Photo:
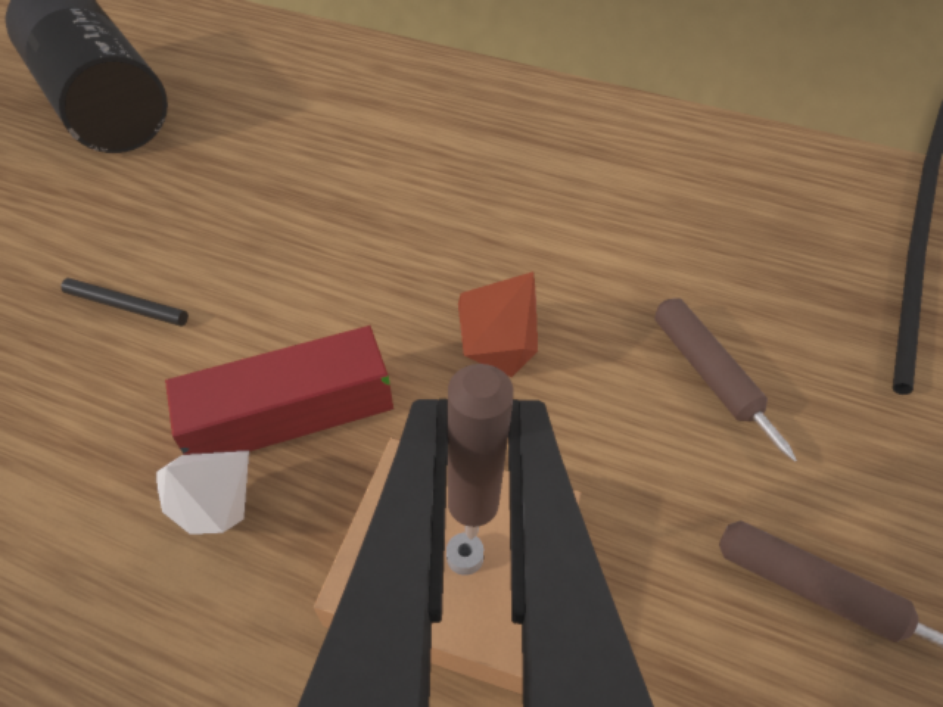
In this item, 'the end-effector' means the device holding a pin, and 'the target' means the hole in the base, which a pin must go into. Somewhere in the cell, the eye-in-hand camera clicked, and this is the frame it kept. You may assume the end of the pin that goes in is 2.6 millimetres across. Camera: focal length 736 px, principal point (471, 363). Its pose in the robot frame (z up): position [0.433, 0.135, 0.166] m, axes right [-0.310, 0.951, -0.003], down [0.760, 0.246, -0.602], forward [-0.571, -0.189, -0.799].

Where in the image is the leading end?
(471, 539)
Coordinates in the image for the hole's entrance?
(465, 550)
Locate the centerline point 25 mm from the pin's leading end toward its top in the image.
(474, 479)
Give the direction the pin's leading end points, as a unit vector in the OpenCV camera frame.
[-0.03, 0.59, 0.81]
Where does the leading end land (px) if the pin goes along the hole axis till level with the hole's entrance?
(471, 551)
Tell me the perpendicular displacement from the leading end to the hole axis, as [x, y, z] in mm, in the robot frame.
[0.2, -1.2, 0.0]
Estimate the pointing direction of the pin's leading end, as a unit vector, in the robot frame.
[-0.01, -0.03, -1.00]
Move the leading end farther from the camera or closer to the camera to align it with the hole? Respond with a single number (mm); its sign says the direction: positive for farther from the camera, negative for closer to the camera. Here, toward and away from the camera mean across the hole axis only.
0.2
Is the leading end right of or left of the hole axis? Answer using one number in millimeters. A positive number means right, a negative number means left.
1.2
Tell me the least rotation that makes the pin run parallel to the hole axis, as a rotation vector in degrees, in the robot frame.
[2, 0, 0]
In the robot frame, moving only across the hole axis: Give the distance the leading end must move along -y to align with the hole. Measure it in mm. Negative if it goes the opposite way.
1.2
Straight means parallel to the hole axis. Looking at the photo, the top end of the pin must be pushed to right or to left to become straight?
left
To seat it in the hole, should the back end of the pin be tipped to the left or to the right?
left
